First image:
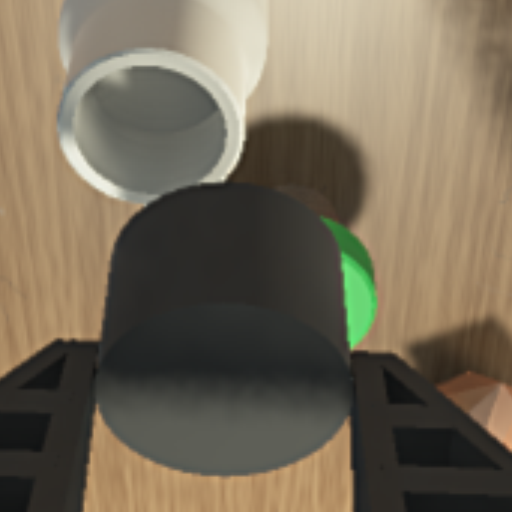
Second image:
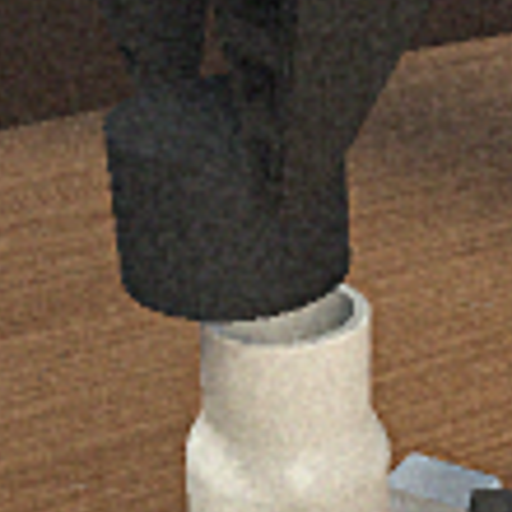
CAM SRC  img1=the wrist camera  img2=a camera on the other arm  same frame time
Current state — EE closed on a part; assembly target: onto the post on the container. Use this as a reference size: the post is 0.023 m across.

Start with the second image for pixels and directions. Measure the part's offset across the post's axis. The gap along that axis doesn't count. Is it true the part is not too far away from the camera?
Yes
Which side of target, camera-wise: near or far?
Near.
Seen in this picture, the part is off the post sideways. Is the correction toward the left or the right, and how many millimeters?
Toward the right, 6 mm
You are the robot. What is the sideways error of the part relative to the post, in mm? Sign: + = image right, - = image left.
-6 mm
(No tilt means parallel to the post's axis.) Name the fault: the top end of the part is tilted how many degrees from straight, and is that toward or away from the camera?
2 degrees toward the camera
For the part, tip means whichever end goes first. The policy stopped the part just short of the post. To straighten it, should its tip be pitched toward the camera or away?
Its tip should be pitched toward the camera.
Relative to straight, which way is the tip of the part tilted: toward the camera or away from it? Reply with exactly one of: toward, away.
away
